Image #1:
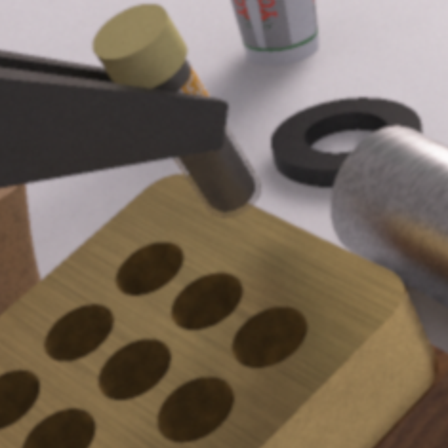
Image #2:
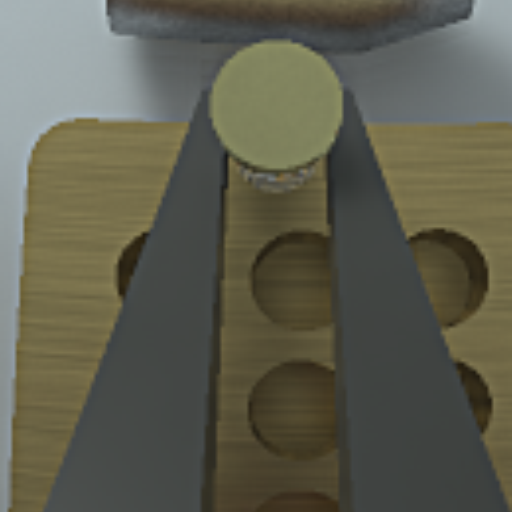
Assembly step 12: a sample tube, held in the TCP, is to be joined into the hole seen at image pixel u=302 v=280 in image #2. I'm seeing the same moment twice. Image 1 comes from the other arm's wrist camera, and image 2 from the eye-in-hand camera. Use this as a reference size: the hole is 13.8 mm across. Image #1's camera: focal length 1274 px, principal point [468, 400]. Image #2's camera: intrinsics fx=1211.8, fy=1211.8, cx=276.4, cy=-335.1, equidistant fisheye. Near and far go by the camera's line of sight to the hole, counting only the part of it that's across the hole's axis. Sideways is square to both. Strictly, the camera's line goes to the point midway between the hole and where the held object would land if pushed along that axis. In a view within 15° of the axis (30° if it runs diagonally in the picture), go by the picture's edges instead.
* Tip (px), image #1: [235, 198]
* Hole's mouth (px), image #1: [206, 301]
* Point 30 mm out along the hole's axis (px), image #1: [127, 176]
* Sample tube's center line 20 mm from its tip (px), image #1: [182, 114]
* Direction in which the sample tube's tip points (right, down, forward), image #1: [0.30, 0.57, 0.76]
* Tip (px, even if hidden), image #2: [276, 151]
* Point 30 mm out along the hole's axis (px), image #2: [308, 263]
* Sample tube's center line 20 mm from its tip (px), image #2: [276, 129]
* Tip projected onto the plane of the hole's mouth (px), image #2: [276, 163]
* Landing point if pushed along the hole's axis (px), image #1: [257, 235]
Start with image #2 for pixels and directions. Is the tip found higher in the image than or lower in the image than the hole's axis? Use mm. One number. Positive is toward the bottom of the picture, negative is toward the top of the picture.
-16.2
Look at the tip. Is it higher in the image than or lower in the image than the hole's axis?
Higher
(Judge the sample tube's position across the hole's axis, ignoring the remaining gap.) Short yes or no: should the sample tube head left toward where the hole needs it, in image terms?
No
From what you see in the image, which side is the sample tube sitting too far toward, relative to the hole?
The left
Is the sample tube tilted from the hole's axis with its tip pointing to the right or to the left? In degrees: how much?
0°
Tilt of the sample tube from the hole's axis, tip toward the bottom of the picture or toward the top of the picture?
Up
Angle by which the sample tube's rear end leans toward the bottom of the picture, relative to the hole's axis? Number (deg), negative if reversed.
3
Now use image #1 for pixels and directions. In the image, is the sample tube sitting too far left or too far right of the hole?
Right
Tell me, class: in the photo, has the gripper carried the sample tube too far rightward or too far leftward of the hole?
It has carried it too far rightward.
